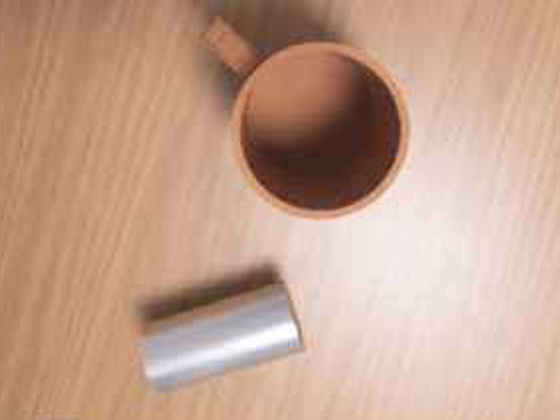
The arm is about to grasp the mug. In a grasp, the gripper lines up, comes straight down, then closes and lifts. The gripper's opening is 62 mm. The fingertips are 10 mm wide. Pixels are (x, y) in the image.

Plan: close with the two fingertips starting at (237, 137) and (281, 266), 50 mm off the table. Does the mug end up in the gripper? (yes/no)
no
